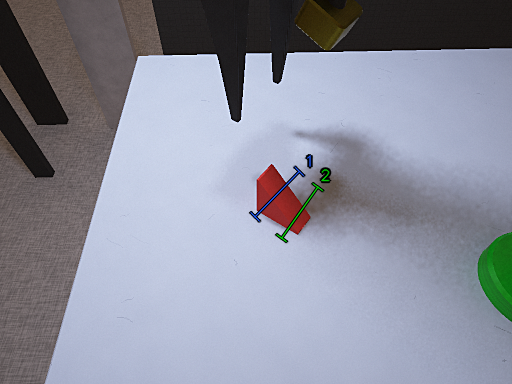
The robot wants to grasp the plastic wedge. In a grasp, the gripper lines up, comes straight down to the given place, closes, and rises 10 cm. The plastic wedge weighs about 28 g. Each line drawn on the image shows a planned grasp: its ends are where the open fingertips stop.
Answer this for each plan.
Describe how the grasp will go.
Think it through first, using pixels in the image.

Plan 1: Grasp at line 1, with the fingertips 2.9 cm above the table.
Open fingertips: (255, 216) and (299, 171)
Way in: clear.
The fingers overlap it by 0.9 cm from their tips.
Width at the pads: 2.3 cm
Once gripped, the pads press on it head-on.
Weight: about 28 g
Center of mass: (277, 200), 0.1 cm horizontally from the middle of where it's gripped
The pads can hold that.
Answer: It's held firmly, and lifts cleanly.
